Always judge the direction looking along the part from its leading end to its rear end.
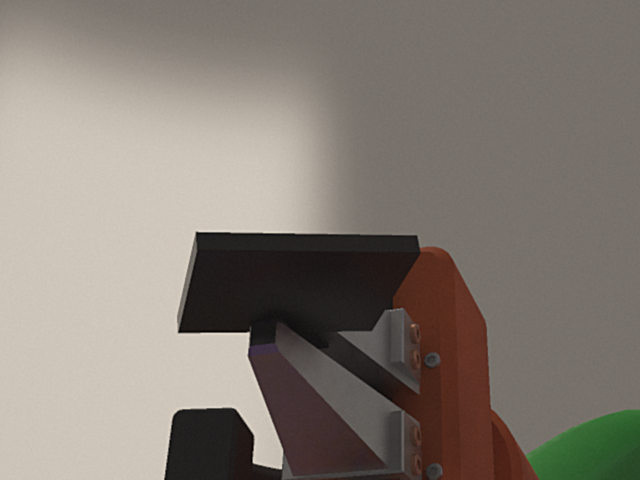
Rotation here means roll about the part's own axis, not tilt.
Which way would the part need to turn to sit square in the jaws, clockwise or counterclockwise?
Clockwise
